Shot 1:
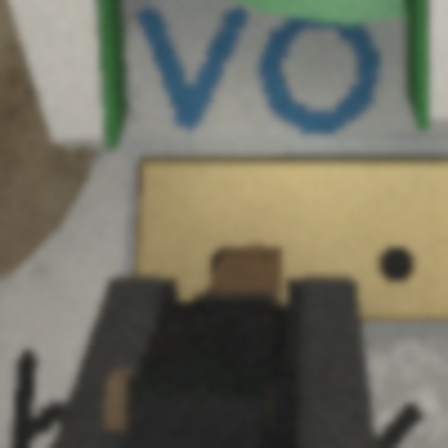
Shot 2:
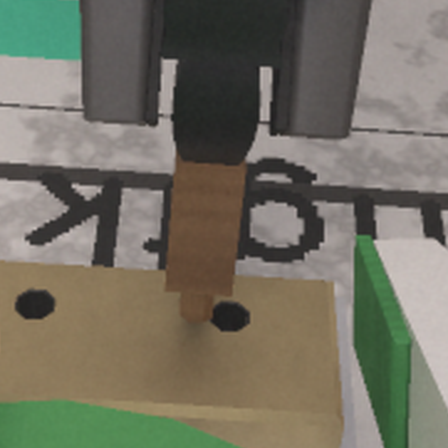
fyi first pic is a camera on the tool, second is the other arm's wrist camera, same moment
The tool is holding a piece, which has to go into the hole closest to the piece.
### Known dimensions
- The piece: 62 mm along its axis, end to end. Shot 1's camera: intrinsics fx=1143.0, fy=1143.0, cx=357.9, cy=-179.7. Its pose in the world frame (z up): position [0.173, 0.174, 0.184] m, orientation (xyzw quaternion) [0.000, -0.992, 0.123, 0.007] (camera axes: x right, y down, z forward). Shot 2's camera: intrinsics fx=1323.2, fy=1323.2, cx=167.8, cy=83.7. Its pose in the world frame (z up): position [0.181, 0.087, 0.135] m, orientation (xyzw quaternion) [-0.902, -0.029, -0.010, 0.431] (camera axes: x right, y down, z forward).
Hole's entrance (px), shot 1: (227,264)
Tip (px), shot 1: (256,258)
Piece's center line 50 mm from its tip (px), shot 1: (210,406)
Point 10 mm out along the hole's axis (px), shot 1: (219,274)
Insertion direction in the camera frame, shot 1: [-0.01, 0.24, 0.97]
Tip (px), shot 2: (195,312)
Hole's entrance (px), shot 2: (229,316)
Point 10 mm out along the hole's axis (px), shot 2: (235,259)
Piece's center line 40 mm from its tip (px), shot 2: (223,21)
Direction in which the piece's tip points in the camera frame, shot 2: [-0.06, 0.86, 0.50]
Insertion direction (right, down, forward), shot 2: [-0.04, 0.78, 0.63]
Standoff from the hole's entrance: 0.15 cm
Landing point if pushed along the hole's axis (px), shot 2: (195,320)
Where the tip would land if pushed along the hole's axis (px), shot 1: (257,257)
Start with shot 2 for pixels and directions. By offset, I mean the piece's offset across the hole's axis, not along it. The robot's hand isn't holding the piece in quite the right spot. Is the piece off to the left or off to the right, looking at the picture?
It's off to the left.
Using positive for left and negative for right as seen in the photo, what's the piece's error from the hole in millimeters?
+4.1 mm
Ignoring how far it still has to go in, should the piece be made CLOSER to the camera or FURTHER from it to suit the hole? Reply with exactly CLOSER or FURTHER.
FURTHER
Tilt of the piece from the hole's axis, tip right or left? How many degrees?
0 deg
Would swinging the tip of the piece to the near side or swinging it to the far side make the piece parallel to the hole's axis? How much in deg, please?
Far side, 9 deg
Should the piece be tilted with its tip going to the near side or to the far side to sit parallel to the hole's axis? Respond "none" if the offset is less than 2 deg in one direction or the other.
Far side
